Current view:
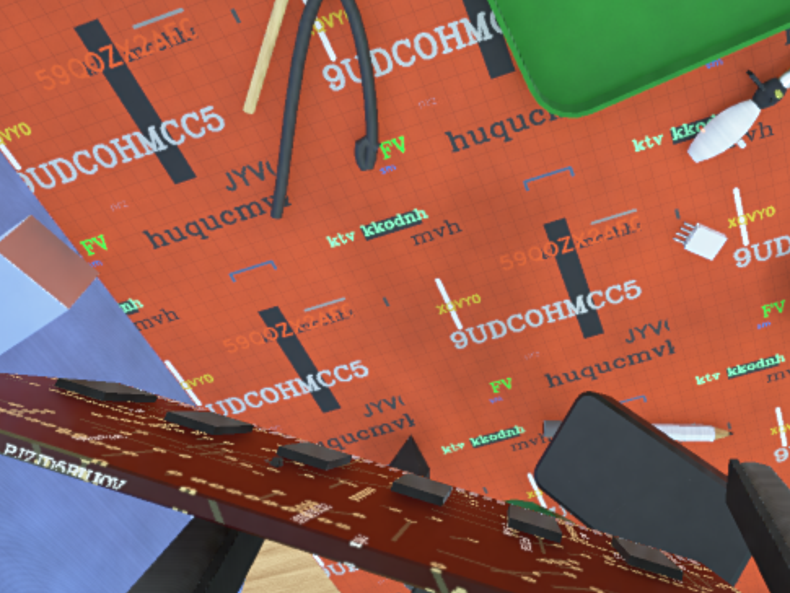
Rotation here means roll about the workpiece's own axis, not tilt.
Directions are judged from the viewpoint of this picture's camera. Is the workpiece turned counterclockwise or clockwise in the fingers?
Clockwise
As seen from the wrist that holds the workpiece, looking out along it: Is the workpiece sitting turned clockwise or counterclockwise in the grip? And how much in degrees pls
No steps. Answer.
16 degrees clockwise
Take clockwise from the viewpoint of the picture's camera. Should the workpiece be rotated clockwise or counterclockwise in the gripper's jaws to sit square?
Counterclockwise
